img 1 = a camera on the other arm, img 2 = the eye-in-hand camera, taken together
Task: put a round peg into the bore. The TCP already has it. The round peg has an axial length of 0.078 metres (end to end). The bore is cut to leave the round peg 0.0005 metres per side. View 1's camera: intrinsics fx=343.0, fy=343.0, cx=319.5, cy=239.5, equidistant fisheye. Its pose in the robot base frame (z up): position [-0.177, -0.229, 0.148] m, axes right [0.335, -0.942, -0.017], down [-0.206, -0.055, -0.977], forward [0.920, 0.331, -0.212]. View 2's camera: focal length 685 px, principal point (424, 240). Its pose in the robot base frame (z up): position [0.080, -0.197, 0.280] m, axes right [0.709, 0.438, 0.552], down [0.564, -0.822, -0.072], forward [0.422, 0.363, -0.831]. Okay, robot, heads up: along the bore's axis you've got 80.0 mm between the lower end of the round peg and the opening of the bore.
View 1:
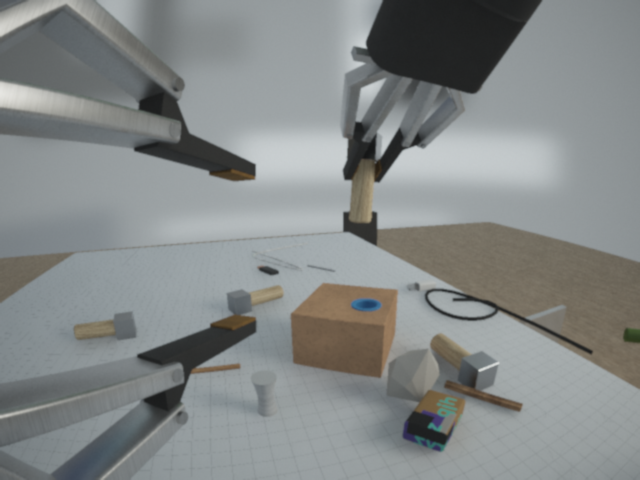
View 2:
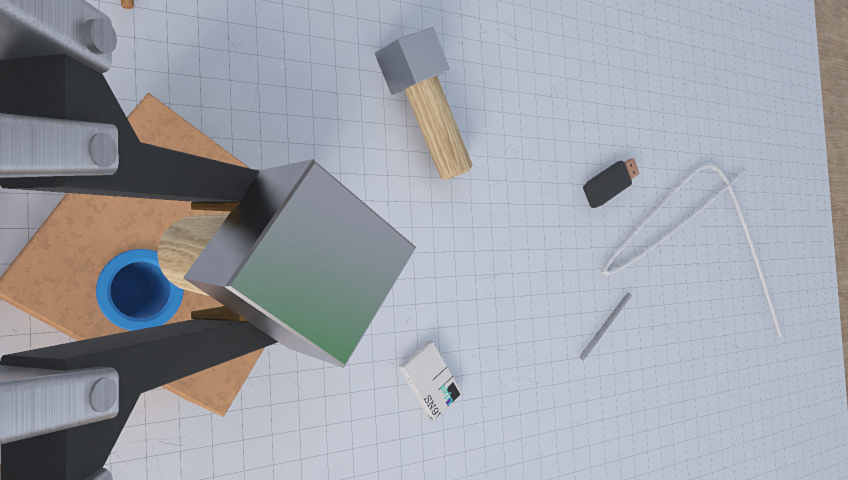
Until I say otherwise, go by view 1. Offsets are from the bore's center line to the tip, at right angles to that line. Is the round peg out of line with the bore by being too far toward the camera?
Yes

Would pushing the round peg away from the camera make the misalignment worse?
No

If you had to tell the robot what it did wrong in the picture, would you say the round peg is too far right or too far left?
I'd say it's too far left.

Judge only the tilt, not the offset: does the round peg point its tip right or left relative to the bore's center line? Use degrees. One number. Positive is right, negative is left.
-4

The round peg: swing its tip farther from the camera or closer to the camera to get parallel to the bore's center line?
Farther

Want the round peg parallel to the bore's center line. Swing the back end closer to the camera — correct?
Yes
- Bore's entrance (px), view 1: (366, 303)
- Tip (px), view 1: (359, 221)
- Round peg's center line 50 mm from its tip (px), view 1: (363, 165)
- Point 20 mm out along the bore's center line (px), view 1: (366, 284)
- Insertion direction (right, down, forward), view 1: [0.02, 0.98, 0.21]
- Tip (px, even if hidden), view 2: (195, 253)
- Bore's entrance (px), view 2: (141, 289)
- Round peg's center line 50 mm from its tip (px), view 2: (266, 259)
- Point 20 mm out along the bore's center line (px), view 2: (154, 289)
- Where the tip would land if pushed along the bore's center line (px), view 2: (133, 265)
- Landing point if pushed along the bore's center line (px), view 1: (358, 306)

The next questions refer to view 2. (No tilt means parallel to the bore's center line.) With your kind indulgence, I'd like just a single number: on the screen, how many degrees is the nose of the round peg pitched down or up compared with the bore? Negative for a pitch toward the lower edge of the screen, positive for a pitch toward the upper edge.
+5°

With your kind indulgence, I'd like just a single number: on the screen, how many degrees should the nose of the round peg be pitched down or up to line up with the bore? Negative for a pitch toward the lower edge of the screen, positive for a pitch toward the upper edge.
-5°
